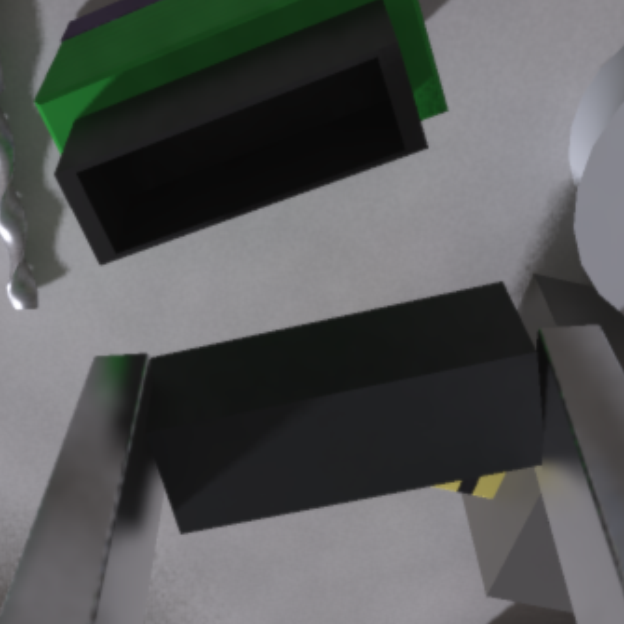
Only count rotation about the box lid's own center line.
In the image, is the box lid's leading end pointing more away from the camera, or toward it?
Away
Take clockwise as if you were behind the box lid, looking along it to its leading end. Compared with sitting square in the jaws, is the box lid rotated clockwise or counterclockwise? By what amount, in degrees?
7 deg counterclockwise
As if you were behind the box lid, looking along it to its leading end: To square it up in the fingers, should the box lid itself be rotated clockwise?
Yes
